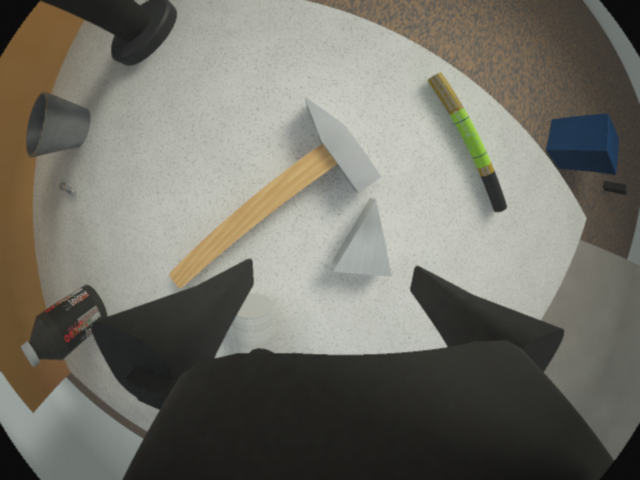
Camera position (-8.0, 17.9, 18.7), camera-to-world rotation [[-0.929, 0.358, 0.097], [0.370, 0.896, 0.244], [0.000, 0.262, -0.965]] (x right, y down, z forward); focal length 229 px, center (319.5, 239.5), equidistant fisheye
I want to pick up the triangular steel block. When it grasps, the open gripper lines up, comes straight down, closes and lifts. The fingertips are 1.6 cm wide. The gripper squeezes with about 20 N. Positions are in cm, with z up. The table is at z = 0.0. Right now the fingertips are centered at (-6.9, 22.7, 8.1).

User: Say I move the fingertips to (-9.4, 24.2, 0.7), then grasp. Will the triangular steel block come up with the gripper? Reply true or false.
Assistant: true

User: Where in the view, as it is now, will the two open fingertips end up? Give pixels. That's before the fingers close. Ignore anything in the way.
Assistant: (313, 242) and (410, 247)

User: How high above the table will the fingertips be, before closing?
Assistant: 0.7 cm

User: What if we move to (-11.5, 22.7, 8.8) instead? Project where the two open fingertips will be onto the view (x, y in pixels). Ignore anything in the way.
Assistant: (338, 245) and (486, 252)

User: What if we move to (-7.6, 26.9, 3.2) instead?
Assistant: (303, 290) and (408, 292)

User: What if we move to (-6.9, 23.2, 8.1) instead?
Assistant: (257, 280) and (413, 285)

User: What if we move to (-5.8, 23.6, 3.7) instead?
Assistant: (263, 264) and (379, 269)
